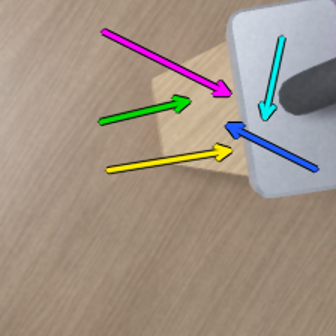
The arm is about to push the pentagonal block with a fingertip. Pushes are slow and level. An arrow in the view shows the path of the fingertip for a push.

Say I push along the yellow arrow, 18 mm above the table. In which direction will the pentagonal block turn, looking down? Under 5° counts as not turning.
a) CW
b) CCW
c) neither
b
